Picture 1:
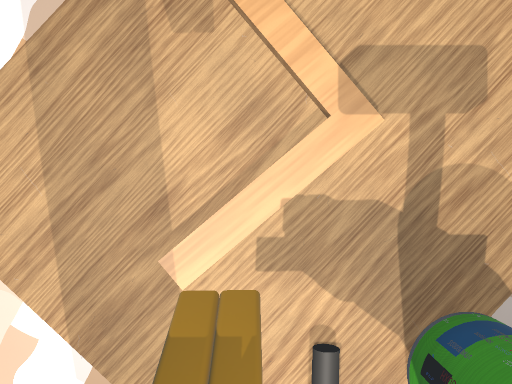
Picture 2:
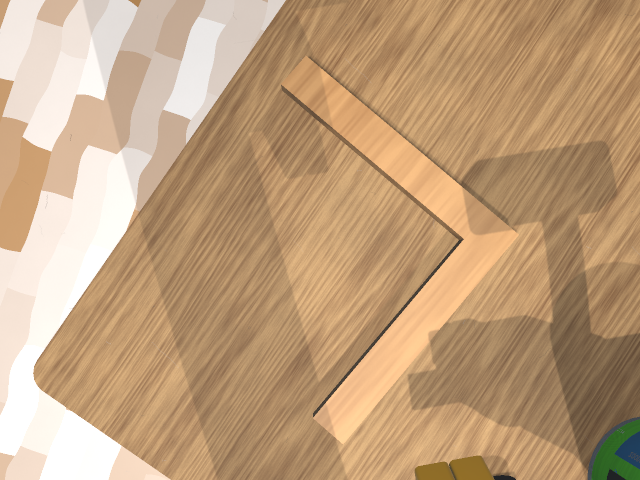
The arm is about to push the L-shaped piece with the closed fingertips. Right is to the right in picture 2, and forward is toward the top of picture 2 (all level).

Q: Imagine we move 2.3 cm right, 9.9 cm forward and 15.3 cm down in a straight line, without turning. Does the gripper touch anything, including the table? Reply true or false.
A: true
